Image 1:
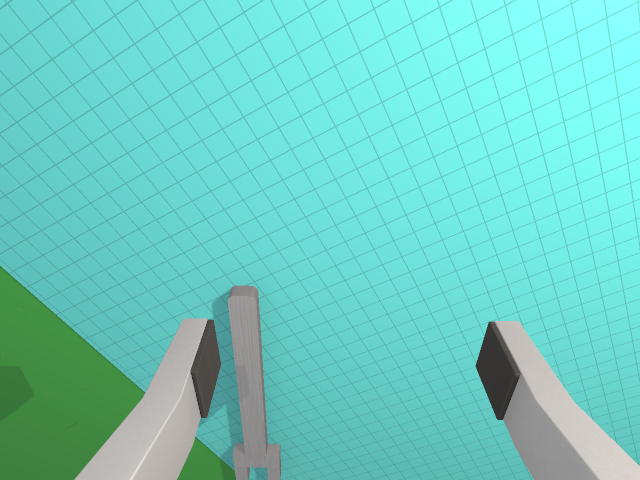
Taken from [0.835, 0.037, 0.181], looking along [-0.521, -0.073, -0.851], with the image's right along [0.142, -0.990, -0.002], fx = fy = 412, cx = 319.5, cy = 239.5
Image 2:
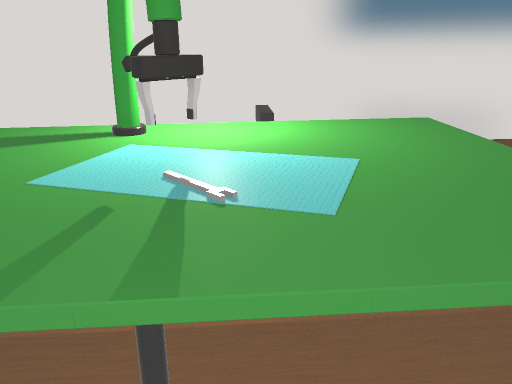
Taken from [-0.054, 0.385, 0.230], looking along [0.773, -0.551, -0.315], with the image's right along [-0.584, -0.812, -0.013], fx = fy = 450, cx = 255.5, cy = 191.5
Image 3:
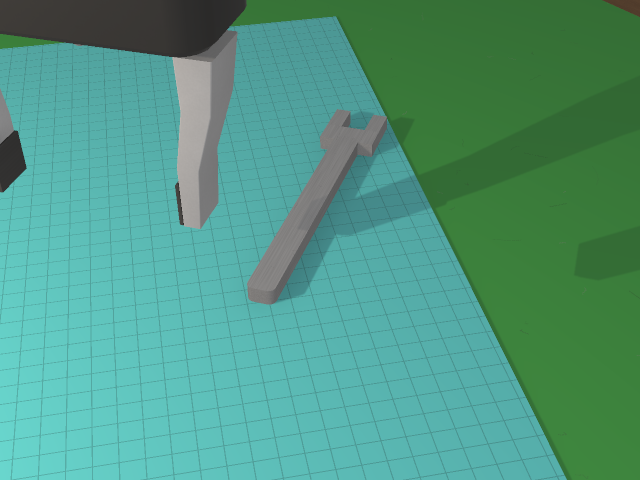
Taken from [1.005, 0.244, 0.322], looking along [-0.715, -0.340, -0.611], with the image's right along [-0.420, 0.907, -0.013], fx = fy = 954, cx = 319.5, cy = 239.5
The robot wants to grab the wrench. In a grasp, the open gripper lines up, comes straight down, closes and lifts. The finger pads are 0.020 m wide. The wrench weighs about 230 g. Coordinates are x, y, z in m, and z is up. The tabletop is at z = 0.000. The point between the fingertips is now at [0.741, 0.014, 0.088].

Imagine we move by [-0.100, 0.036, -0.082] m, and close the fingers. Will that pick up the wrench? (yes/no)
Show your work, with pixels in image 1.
Open fingertips: [185, 354] and [322, 355]
Their height above the table: 0.006 m
Way in: clear.
The fingers overlap it by 0.003 m from their tips.
Width at the pads: 0.015 m
Once gripped, the pads press on it head-on.
Weight: about 230 g
Center of mass: [253, 407], 0.052 m horizontally from the middle of where it's gripped
The pads can hold that.
Answer: yes
